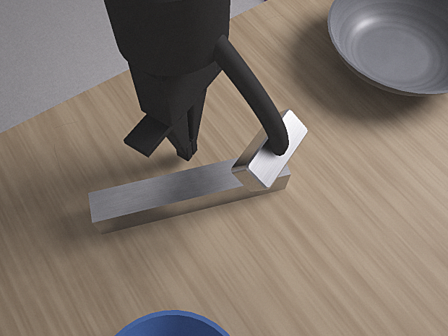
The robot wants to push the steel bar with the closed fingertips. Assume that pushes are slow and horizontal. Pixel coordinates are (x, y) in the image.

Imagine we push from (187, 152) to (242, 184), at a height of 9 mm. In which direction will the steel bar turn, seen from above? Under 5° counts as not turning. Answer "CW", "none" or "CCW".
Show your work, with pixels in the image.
In the image, it goes mostly right.
The center of mass is at (191, 190).
The push's line passes above the center of mass.
Pushing right, above the center of mass, turns it clockwise.
Answer: CW
